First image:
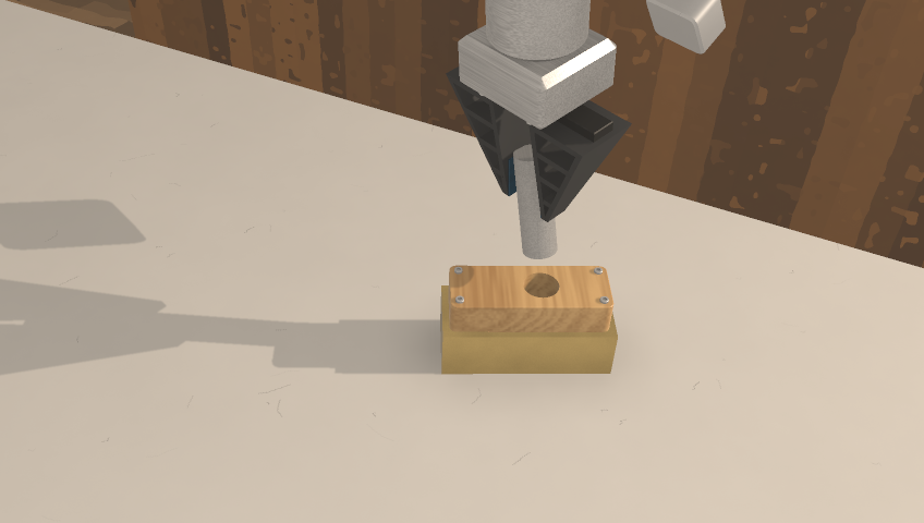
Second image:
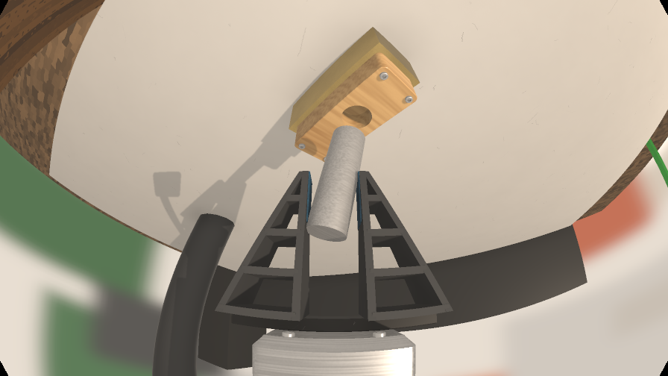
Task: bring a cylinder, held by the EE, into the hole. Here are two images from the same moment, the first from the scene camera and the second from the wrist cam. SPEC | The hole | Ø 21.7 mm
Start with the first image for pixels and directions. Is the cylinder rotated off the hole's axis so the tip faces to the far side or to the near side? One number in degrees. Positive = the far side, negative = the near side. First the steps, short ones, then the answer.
Tip at x=539, y=249
50 mm back along its center line: x=533, y=174
If it were straight, that would be at x=548, y=181
The difference has a component of 6.4 px to the far side
At about 1.07 px/mm, that's 6.4 / 1.07 = 6.0 mm
Its back end leans asin(6.0 / 50) = 7° that way, so its tip points to the near side
Final answer: -7

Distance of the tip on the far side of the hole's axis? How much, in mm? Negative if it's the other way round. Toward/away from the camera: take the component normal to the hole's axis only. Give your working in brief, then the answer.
The first image: tip at x=539, y=249, hole at x=541, y=285
The second image: tip at x=348, y=137, hole at x=356, y=117
Let g be the gap along the axis, d the offset away from the first image's camera, and s the offset to the right in the first image
s ≈ -3.2 mm
In the first image it looks 20.5 mm out along the axis: 0.74 g + 0.68 d = 20.5
In the second image it looks 12.0 mm out along the axis: 0.66 g - 0.64 d - 0.39 s = 12.0
Solving: g = 22.2 mm, d = 6.0 mm
Final answer: +6.0

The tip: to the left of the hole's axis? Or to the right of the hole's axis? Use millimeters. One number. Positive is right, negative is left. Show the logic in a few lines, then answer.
Tip at x=539, y=249, hole at x=541, y=285
Gap along the axis ≈ 22.3 mm
Pushed straight in, it lands at x=536, y=277
Its miss has a component of 5.4 px left
Scale that way ≈ 1.68 px/mm
Offset = 5.4 / 1.68 = 3.2 mm
Final answer: -3.2

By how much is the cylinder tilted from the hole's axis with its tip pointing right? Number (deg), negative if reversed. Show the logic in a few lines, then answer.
Tip at x=539, y=249
50 mm back along its center line: x=533, y=174
If it were straight, that would be at x=548, y=181
The difference has a component of 15.3 px left
At about 1.81 px/mm, that's 15.3 / 1.81 = 8.5 mm
Its back end leans asin(8.5 / 50) = 10° that way, so its tip points right
Final answer: +10
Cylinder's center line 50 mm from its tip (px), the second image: x=331, y=208
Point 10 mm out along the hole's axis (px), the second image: x=357, y=127
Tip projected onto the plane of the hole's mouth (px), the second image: x=347, y=114
